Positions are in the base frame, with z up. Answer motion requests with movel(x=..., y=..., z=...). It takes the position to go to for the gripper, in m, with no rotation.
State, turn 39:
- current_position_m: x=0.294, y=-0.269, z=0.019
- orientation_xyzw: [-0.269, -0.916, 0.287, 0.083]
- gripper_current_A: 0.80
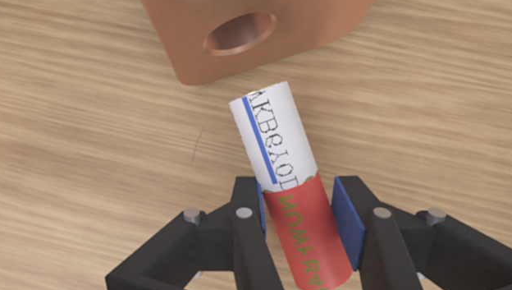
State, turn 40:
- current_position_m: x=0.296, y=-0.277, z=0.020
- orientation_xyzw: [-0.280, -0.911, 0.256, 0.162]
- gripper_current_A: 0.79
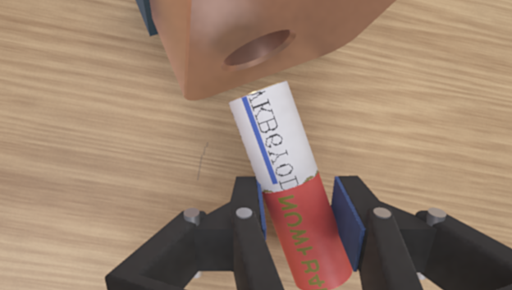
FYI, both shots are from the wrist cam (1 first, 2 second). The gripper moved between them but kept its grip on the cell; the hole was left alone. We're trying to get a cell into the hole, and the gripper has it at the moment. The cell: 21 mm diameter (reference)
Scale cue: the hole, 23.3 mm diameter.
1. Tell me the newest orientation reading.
[-0.280, -0.911, 0.256, 0.162]
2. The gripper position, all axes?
x=0.296, y=-0.277, z=0.020
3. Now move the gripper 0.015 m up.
movel(x=0.296, y=-0.277, z=0.035)
